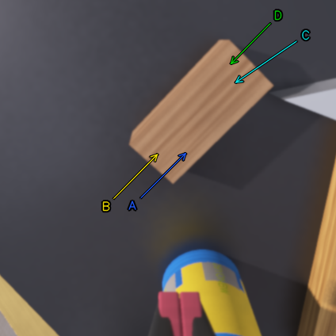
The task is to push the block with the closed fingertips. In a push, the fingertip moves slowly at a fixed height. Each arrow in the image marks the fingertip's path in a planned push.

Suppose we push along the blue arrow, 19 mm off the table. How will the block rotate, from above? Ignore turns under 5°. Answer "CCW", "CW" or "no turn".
CCW
